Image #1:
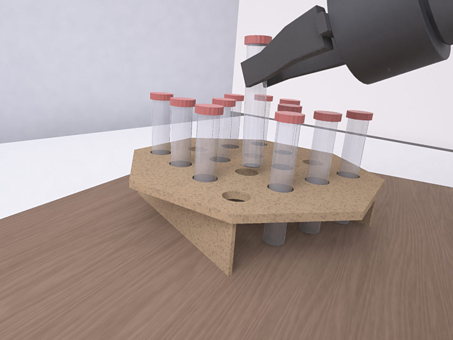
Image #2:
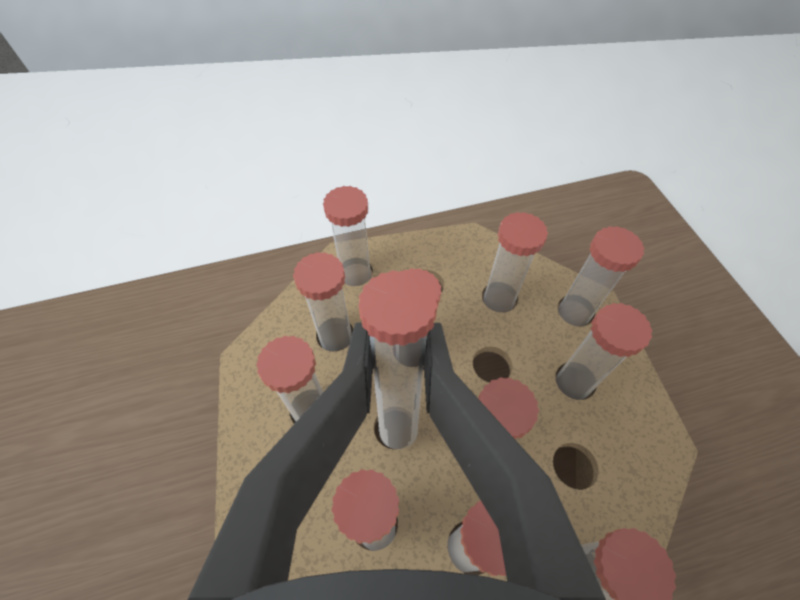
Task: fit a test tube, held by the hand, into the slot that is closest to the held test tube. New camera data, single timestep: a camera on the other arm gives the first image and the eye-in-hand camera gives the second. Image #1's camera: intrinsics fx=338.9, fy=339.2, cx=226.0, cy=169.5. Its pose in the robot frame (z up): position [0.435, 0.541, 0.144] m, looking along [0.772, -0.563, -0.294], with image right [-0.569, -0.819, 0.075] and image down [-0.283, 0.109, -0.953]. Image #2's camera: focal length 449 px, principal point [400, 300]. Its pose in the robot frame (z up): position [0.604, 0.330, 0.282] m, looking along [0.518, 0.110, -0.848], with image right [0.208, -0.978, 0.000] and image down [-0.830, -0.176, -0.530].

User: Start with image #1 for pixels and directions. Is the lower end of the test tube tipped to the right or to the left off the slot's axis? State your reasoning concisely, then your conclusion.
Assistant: Lower end at [252, 165]
50 mm back along its center line: [254, 110]
If it were straight, that would be at [257, 111]
The difference has a component of 2.8 px to the left
At about 1.13 px/mm, that's 2.8 / 1.13 = 2.5 mm
Its top leans asin(2.5 / 50) = 3° that way, so its lower end points to the right
Final answer: right

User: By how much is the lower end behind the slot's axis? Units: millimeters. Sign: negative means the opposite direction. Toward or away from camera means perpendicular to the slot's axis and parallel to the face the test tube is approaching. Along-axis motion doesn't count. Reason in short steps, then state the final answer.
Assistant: Image #1: lower end at [252, 165], slot at [246, 172]
Image #2: lower end at [398, 431], slot at [395, 427]
Let g be the gap along the axis, d the offset away from image #1's camera, and s the offset to the right in image #1
s ≈ 4.3 mm
In image #1 it looks 6.6 mm out along the axis: 0.96 g + 0.29 d = 6.6
In image #2 it looks 1.7 mm across the axis (right is positive): 0.81 d + 0.58 s = 1.7
Solving: g = 7.2 mm, d = -1.0 mm
Final answer: -1.0

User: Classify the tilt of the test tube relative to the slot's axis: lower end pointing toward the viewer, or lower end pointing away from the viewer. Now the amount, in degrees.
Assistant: toward, 2°
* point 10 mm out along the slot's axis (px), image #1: [247, 161]
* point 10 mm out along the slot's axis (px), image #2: [394, 421]
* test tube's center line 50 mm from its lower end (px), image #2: [398, 388]
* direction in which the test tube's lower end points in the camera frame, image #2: [0.00, 0.58, 0.81]
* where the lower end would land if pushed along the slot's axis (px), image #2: [398, 435]
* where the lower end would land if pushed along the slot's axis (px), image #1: [251, 172]

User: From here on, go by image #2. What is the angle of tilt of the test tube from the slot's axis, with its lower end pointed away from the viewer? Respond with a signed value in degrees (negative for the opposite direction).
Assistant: -4

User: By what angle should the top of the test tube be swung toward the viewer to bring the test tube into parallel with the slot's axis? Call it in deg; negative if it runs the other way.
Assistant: 4
